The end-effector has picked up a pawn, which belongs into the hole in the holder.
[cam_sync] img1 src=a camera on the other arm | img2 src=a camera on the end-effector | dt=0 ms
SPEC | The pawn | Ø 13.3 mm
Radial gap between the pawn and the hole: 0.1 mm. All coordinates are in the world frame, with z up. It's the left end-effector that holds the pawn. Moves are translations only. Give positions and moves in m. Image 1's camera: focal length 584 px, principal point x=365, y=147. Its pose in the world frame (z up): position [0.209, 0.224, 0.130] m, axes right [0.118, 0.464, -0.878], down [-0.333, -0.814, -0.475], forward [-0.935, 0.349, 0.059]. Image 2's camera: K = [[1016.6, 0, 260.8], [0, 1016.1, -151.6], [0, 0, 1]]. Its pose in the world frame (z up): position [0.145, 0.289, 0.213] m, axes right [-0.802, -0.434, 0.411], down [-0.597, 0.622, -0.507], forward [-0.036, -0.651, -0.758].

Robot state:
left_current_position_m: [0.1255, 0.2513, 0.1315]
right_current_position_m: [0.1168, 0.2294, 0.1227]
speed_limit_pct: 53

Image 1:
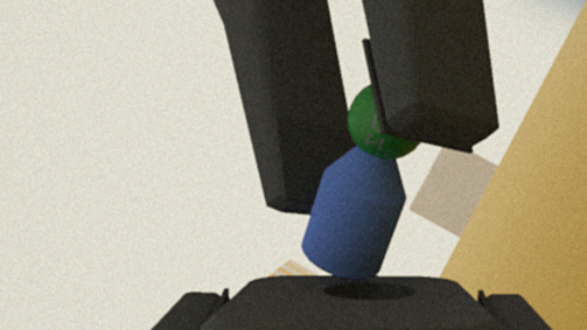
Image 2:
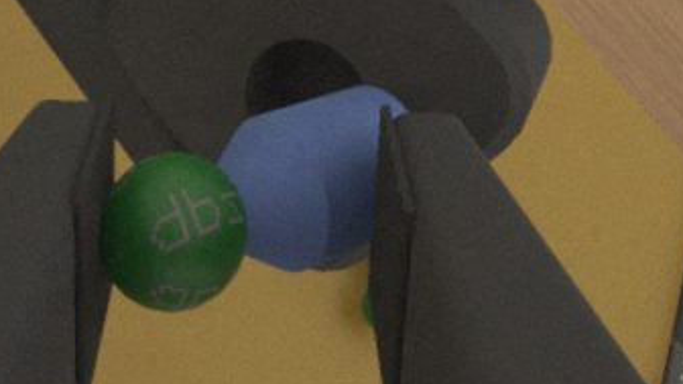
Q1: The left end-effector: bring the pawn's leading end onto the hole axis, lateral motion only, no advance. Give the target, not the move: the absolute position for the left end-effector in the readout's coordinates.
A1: [0.1336, 0.2511, 0.1272]

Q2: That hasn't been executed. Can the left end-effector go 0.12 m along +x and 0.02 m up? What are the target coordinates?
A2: [0.2455, 0.2513, 0.1515]
